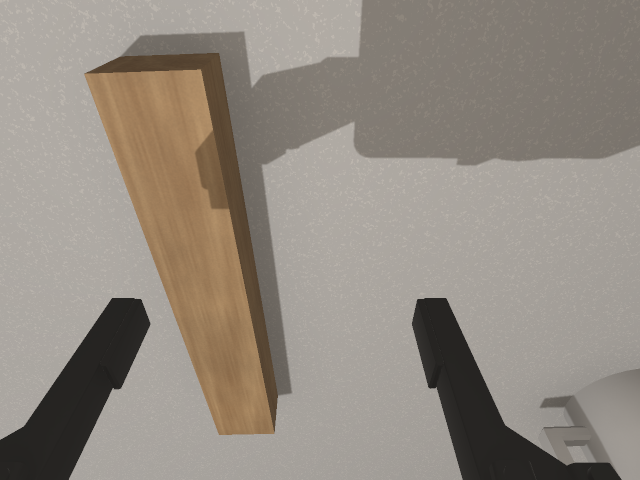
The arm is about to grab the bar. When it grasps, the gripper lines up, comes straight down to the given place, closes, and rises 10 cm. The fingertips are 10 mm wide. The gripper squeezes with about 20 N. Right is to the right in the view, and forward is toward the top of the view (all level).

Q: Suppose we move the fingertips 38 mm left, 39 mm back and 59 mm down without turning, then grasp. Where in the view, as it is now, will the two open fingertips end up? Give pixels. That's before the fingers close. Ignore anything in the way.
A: [131, 276] and [293, 276]

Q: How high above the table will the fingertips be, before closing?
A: 13 mm

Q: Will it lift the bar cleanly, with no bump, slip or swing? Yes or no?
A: Yes
